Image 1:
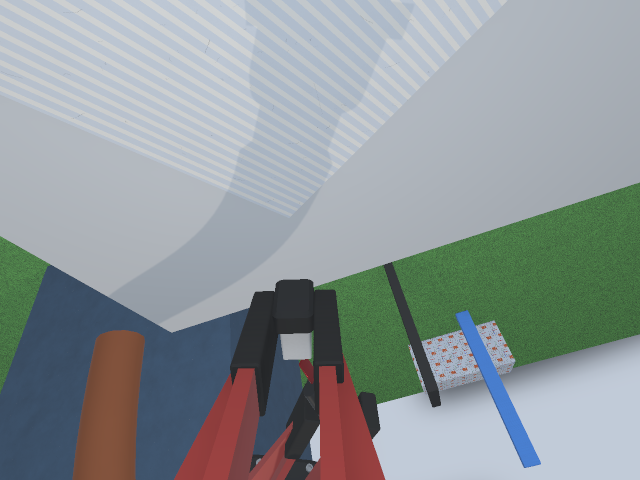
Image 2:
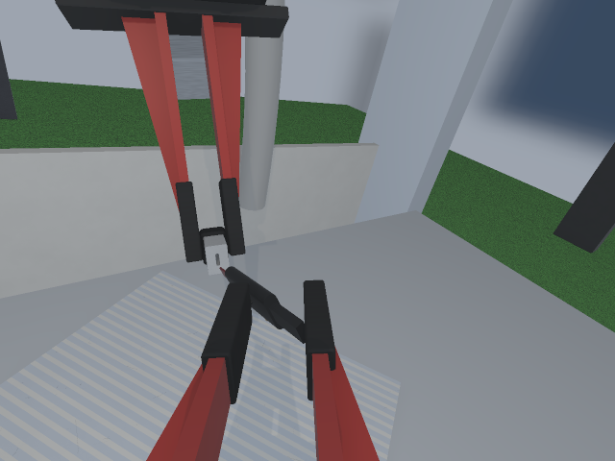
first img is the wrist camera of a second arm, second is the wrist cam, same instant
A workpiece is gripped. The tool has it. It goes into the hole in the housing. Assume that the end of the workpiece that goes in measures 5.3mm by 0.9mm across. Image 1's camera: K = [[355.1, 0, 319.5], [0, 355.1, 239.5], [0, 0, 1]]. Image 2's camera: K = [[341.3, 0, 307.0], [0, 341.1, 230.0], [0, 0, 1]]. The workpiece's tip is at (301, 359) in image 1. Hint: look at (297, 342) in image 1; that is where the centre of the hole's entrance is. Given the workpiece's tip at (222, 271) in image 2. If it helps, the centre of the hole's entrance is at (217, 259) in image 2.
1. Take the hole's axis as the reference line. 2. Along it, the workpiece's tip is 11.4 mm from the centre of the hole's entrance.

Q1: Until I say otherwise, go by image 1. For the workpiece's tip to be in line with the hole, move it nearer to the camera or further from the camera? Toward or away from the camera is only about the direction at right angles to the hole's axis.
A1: Nearer

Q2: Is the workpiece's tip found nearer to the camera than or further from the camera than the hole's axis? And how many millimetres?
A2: Further, 0.9 mm

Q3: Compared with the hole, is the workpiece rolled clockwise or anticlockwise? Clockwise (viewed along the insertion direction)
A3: Anticlockwise

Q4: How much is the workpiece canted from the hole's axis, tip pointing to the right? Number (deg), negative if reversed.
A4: -19

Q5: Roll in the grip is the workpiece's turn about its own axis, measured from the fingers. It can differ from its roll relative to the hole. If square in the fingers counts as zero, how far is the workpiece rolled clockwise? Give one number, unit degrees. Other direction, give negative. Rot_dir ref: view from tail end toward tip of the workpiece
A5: -22
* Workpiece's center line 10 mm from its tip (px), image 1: (311, 373)
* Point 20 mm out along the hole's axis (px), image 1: (300, 374)
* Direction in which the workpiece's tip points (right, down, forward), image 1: [-0.34, -0.76, -0.55]
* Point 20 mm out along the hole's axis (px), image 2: (222, 278)
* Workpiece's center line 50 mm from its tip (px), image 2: (289, 321)
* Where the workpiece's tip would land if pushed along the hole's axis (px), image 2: (219, 261)
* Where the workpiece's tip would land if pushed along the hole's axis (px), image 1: (300, 340)
